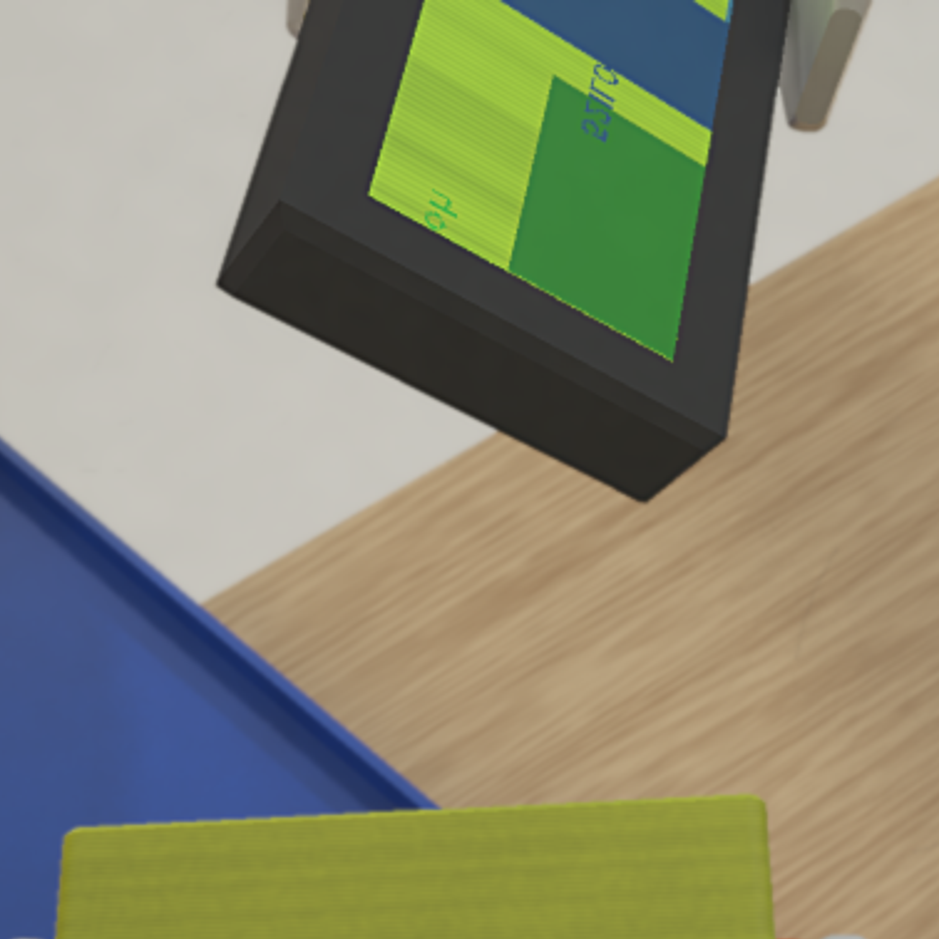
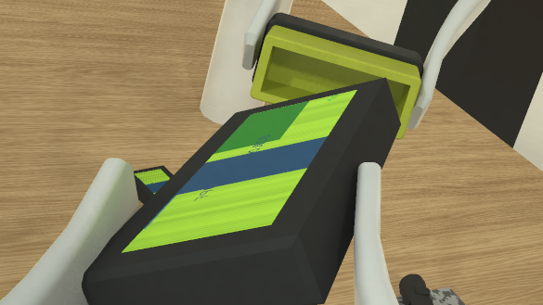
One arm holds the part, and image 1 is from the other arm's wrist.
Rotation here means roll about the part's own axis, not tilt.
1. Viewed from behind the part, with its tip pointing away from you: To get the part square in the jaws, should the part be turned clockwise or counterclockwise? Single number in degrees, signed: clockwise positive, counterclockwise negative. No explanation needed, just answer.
18.2
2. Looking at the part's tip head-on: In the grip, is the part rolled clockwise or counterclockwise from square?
Clockwise
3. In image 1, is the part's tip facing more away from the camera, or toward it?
Toward
